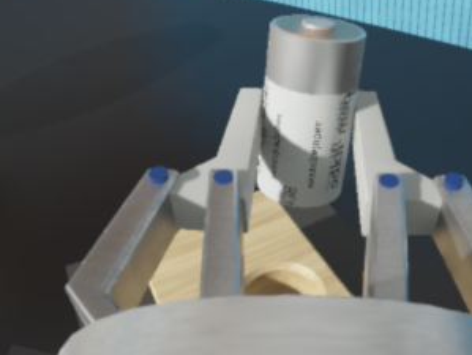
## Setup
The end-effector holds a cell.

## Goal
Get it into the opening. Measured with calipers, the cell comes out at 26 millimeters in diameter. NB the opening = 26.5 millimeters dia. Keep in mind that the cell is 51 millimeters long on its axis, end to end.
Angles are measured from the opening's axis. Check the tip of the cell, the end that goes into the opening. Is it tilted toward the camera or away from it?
Toward the camera
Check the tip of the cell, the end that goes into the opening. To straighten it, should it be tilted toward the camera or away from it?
Away from it
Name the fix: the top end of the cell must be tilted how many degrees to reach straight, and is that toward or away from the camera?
9 degrees toward the camera
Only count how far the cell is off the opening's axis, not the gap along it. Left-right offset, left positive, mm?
-9.7 mm
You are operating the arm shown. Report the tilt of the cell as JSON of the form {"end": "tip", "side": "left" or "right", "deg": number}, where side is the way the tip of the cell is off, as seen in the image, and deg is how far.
{"end": "tip", "side": "left", "deg": 9}
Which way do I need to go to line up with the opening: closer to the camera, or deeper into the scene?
Closer to the camera.
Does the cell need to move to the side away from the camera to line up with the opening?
No
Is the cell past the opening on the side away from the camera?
Yes
